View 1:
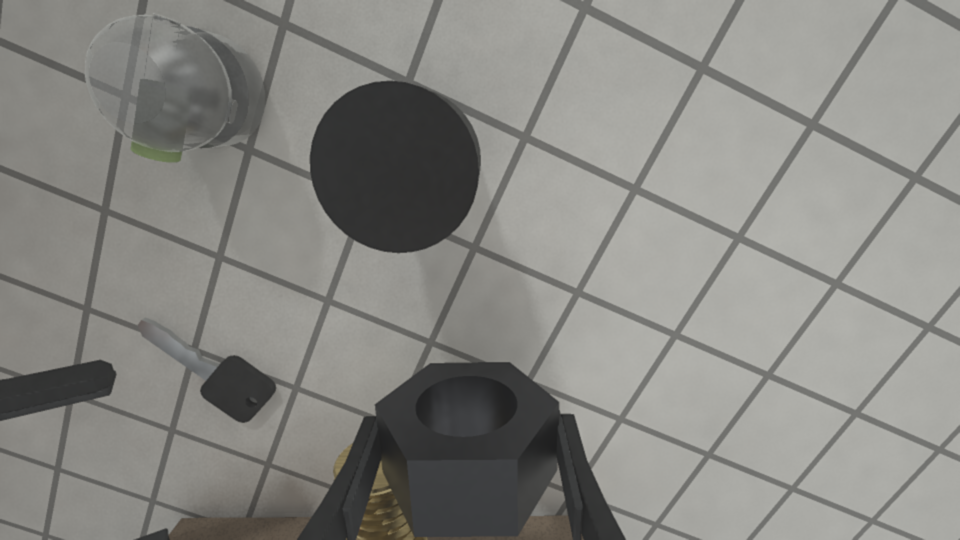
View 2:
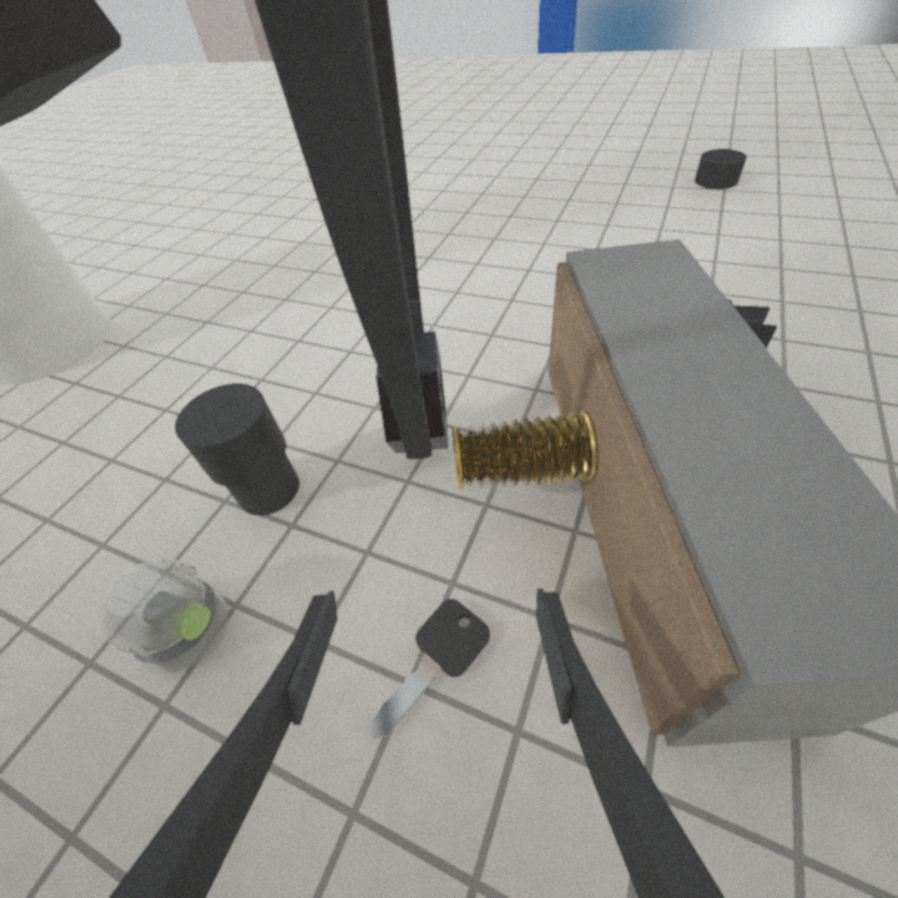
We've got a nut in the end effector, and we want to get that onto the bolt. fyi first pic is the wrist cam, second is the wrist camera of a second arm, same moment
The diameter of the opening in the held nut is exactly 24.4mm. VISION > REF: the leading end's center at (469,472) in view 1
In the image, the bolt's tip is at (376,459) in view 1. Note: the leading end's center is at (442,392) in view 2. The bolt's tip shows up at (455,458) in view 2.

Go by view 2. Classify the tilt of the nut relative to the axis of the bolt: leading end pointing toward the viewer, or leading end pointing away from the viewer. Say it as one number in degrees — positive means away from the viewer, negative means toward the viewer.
0
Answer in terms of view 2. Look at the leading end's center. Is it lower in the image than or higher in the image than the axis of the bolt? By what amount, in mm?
24.0 mm higher
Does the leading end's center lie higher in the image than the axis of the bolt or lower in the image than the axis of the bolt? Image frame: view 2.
higher
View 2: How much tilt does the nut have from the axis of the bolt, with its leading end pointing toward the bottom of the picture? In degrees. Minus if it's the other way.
0
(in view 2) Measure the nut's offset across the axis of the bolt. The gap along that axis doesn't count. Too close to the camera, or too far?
Too far.
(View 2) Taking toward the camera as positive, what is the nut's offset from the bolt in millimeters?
-12.2 mm
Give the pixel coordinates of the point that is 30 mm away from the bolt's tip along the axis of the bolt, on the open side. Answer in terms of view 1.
(364,361)
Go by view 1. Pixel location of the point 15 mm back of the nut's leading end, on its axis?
(467,422)
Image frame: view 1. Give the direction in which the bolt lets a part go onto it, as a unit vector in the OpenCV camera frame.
[0.03, 0.95, 0.32]
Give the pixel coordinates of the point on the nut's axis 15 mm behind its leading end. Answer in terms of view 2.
(402,396)
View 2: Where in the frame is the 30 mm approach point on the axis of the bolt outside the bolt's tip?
(369,466)
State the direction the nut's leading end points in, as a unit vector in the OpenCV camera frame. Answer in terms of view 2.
[0.99, -0.10, -0.04]
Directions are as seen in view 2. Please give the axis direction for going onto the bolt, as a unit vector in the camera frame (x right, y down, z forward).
[0.99, -0.10, -0.04]
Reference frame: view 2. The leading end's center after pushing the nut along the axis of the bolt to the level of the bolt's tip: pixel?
(449,391)
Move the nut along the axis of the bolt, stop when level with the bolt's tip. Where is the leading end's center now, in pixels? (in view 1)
(469,479)
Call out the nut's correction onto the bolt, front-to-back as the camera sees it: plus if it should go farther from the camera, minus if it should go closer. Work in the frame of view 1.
+12.7 mm
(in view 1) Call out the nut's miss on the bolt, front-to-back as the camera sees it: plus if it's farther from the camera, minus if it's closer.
-12.7 mm
